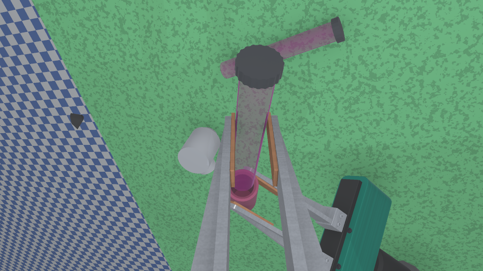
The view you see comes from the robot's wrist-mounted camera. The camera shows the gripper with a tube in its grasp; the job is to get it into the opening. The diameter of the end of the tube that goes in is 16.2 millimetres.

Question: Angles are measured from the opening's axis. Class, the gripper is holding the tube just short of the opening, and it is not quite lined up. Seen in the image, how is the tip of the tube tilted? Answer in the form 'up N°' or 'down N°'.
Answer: down 11°

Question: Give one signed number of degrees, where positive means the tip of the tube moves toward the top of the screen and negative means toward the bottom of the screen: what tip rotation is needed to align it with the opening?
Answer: 11

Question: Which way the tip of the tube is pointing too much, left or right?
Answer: It points too much to the left.
